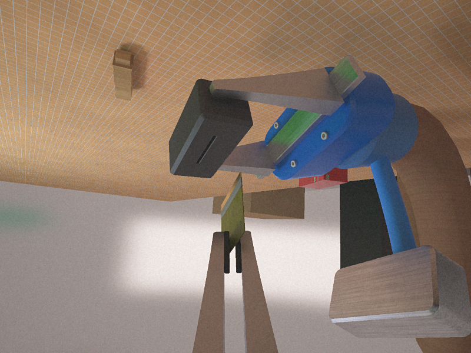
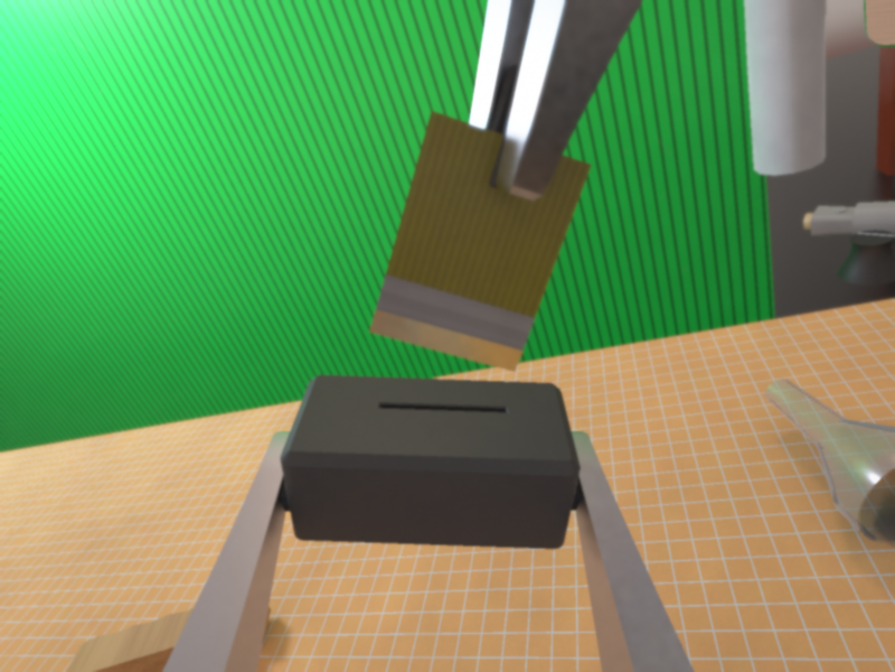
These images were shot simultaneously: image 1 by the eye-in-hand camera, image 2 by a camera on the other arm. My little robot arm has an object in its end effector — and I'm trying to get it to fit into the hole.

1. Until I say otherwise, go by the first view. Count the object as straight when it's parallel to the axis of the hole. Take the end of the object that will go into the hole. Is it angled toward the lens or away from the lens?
Away from the lens

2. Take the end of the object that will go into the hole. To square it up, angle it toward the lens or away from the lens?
Toward the lens

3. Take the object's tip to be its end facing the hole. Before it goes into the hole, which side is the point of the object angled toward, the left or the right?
It's angled toward the right.

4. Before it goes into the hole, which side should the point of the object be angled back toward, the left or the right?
It should be angled back toward the left.

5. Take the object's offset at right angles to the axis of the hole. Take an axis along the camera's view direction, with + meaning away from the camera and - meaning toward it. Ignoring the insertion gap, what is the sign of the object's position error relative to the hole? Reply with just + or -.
+

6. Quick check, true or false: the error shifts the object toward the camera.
False

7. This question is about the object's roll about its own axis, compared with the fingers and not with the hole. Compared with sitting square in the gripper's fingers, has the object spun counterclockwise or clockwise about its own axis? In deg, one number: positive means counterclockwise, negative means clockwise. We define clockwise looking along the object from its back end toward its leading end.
-23
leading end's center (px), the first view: (230, 189)
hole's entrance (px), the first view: (205, 150)
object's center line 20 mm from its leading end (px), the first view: (231, 220)
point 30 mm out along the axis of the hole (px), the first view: (211, 202)
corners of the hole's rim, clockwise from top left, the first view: (213, 136), (216, 136), (198, 163), (196, 163)
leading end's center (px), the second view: (443, 351)
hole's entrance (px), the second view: (443, 407)
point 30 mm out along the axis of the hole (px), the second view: (447, 277)
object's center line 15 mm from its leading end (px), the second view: (470, 267)
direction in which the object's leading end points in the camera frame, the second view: [-0.30, 0.91, 0.28]
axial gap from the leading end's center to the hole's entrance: 21.9 mm
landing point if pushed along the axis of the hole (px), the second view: (440, 446)
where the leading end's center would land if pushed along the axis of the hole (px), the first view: (225, 153)

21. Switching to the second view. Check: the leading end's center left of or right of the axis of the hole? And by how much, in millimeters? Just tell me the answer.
left, 0.2 mm

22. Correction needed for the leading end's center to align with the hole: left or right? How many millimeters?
right, 0.2 mm

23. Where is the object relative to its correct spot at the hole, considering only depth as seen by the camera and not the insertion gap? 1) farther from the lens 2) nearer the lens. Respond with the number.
2

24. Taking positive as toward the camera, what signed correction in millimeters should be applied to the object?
-11.6 mm
